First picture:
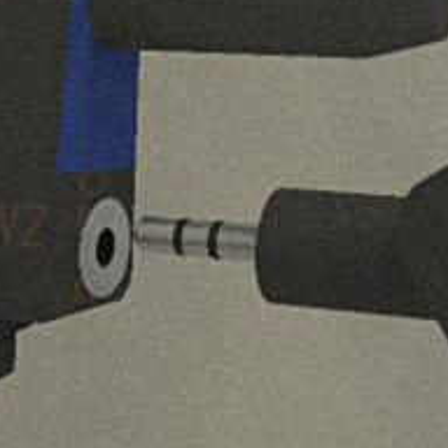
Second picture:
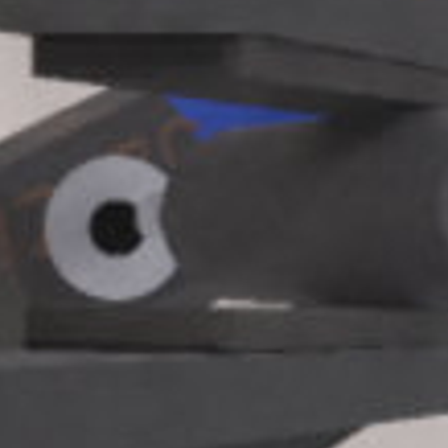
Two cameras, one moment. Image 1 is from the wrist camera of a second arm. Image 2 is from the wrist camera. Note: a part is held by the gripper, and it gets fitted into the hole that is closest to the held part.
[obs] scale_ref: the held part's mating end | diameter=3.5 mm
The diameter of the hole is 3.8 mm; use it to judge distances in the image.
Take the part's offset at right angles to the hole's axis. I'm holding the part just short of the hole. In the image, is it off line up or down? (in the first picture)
up

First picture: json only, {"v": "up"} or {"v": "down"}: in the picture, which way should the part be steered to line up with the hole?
{"v": "down"}

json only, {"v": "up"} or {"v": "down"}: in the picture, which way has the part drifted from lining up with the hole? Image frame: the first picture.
{"v": "up"}
